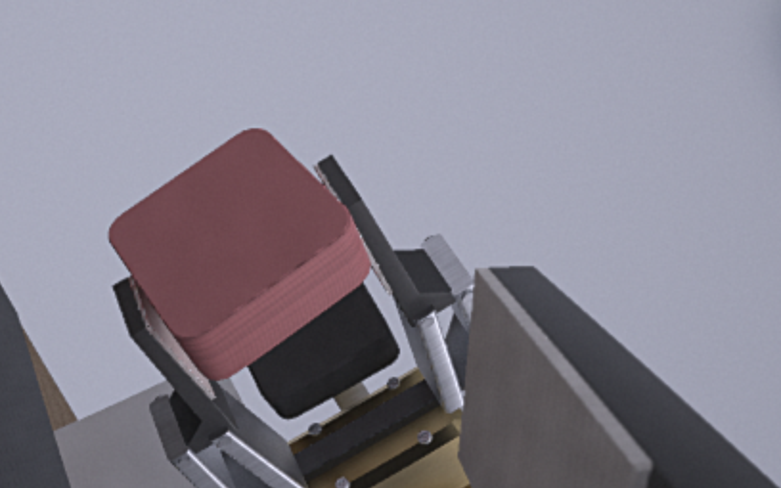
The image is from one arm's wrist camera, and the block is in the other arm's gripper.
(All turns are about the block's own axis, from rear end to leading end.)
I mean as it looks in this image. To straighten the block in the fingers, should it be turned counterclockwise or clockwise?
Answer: clockwise
